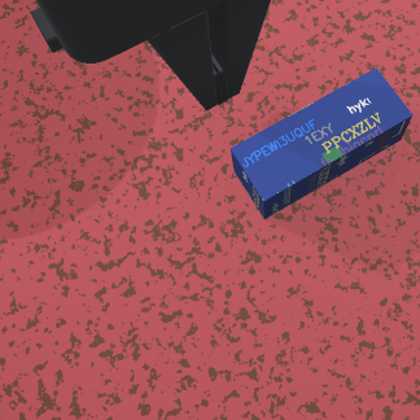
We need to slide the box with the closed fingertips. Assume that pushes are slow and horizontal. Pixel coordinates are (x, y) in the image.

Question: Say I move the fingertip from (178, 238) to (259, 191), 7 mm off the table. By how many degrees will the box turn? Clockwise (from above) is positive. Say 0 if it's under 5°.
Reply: 0
